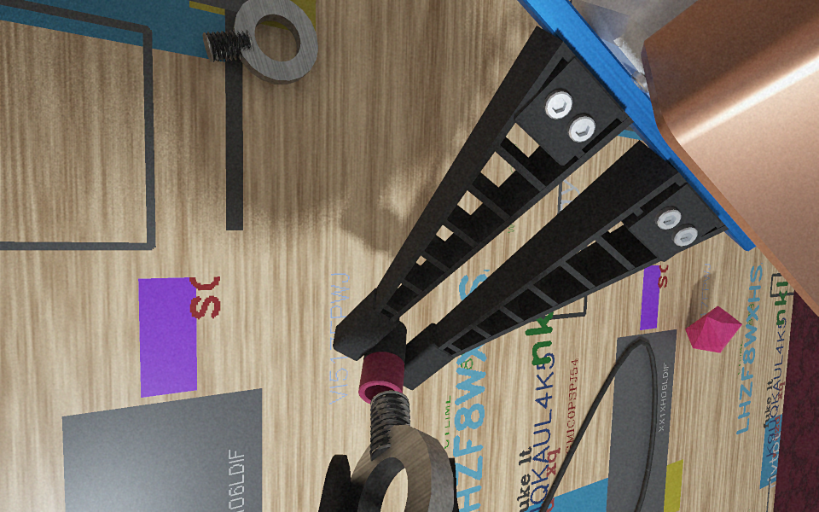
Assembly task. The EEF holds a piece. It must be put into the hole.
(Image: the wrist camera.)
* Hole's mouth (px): (380, 394)
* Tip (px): (389, 402)
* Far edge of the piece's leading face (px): (388, 413)
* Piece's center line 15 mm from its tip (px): (391, 457)
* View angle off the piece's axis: 53 deg
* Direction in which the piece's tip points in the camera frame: [-0.06, -0.58, 0.82]
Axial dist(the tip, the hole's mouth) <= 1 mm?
No
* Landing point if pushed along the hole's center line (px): (395, 347)
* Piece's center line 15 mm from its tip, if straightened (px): (384, 460)
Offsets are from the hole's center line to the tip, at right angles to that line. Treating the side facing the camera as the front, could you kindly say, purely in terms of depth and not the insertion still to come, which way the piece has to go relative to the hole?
Toward the back
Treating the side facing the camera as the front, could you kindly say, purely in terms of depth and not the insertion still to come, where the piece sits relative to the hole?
In front of it
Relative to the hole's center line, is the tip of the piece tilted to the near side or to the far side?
Far side
